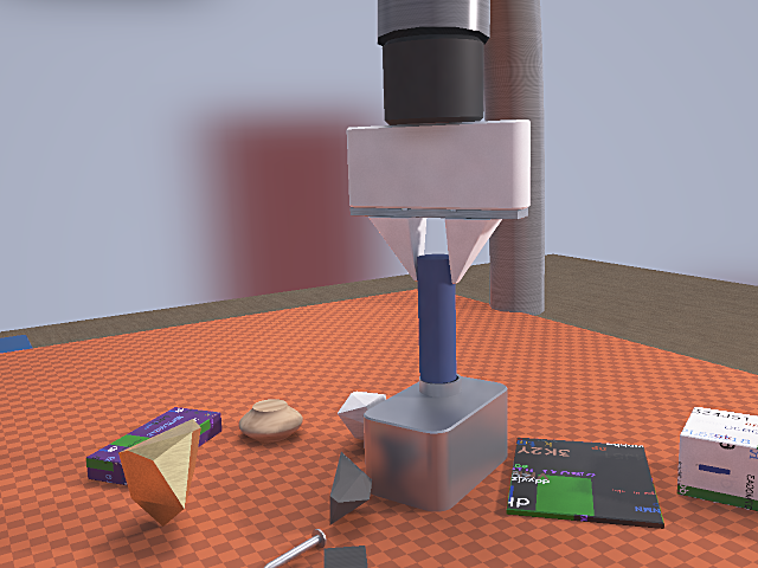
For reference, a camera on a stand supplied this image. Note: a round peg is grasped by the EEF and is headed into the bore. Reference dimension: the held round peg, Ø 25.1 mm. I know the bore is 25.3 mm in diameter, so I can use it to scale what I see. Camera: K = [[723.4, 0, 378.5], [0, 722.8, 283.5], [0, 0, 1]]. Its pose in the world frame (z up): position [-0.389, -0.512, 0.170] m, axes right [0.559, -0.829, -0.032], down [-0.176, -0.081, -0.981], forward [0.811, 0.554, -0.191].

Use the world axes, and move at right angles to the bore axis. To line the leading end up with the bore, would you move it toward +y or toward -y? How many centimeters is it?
-y, 0.13 cm
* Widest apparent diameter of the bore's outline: 37 px
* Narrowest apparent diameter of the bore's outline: 12 px
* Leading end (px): (438, 377)
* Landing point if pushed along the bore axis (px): (438, 377)
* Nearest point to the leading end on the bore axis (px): (440, 377)
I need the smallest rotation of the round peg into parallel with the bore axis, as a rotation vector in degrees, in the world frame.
[0, 0, 0]
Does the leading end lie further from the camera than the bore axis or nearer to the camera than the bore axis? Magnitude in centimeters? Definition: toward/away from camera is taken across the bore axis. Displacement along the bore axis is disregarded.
Can't tell exactly from this view: somewhere between 0.60 cm nearer and 0.50 cm further. I'd look again from closer, or from another side.
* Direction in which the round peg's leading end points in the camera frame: [0.03, 0.98, 0.19]
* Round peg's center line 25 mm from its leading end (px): (437, 341)
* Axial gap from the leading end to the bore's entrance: 0.02 cm
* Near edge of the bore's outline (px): (440, 383)
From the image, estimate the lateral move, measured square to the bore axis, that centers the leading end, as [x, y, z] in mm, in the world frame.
[0.7, -1.3, 0.0]
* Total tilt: 0.0°
